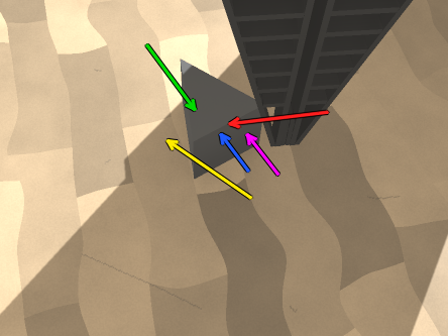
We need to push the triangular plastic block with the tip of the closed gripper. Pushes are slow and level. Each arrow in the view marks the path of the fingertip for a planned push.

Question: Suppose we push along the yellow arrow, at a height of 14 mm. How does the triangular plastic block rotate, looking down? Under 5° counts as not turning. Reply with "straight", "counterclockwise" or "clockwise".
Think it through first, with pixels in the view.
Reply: The push goes from (250, 197) to (168, 140).
In the view, it goes mostly left.
The center of mass is at (211, 121).
The push's line passes below the center of mass.
Pushing left, below the center of mass, turns it clockwise.
Answer: clockwise
